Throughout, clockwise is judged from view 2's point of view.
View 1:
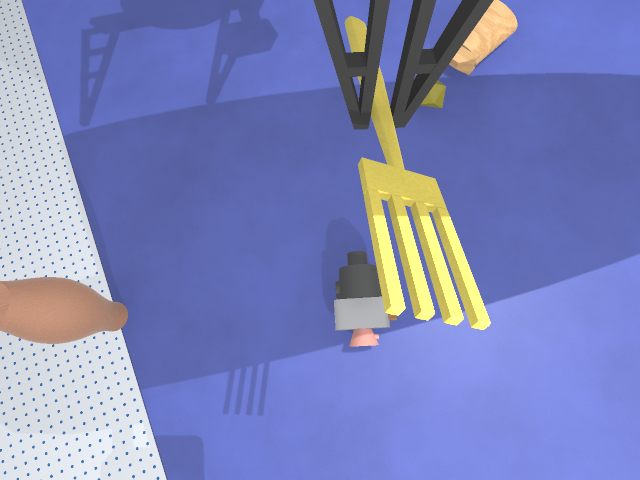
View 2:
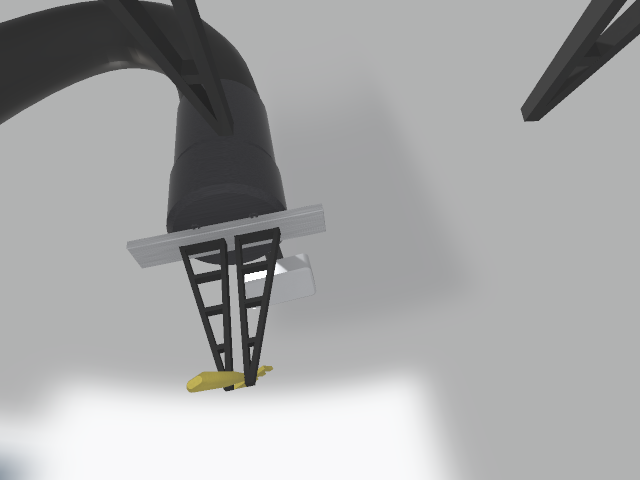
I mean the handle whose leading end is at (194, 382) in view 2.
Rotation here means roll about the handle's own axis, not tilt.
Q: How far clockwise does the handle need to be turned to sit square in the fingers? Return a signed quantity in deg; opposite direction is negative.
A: 22
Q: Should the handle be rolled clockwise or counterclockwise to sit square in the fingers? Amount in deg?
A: clockwise, 22°
